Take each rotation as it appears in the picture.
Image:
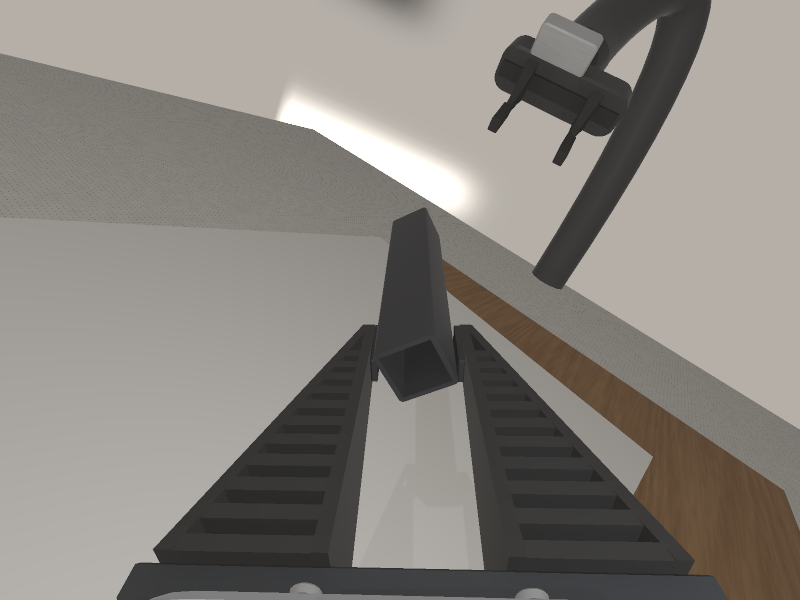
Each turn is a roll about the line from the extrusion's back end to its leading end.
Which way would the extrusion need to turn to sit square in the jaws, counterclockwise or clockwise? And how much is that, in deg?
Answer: 24.7° clockwise

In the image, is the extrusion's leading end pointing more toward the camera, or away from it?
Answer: Away
